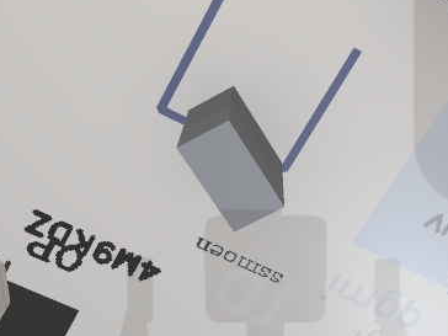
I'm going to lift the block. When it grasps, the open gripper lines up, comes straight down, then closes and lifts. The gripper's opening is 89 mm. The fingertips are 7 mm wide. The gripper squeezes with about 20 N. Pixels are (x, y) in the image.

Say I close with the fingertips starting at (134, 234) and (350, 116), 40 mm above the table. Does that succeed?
No.
